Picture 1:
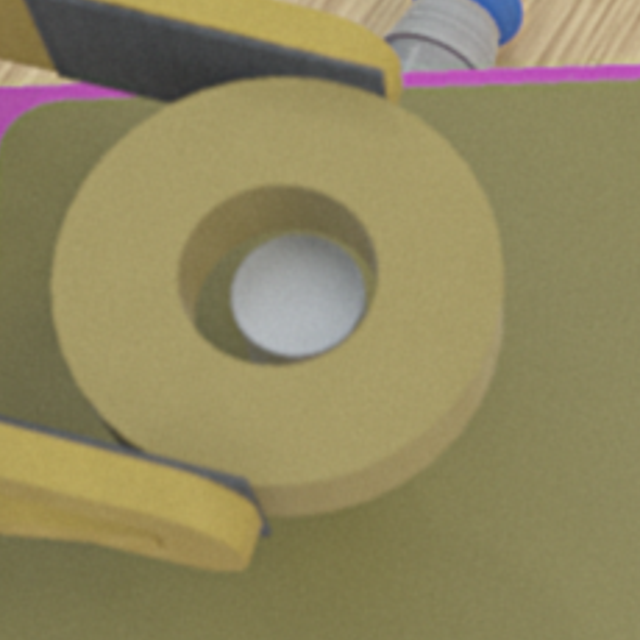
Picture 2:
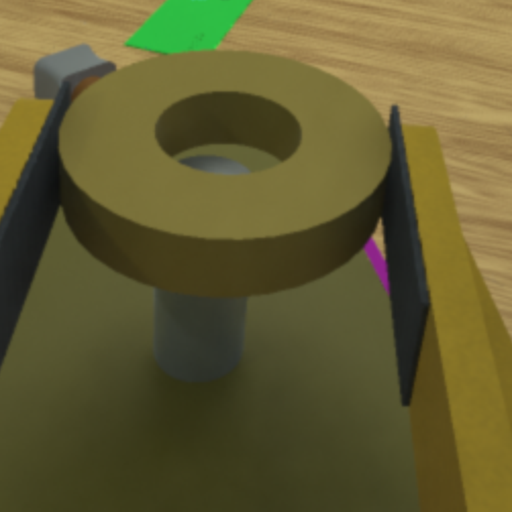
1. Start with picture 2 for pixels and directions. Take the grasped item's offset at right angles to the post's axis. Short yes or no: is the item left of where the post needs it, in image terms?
No
